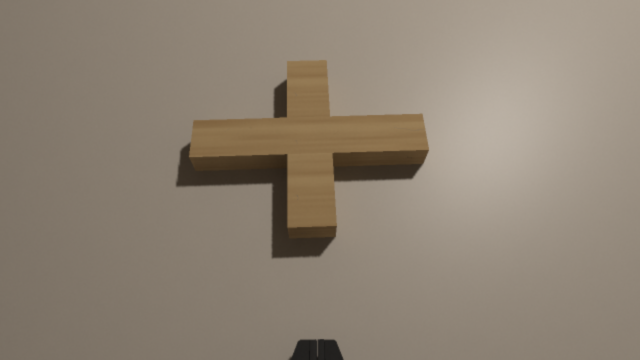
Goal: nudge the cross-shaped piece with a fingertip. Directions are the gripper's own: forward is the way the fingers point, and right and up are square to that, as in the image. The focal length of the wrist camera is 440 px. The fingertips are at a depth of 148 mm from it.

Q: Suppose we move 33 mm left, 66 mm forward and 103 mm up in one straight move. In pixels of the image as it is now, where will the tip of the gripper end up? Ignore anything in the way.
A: (227, 6)

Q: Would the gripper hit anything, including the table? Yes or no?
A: No
